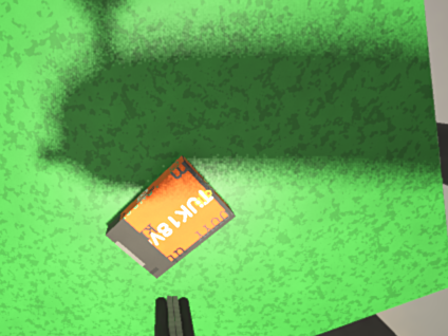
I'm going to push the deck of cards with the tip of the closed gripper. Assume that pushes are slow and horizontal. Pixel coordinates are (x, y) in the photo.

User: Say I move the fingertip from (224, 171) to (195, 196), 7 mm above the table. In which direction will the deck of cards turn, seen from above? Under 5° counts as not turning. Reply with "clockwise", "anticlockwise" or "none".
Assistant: none
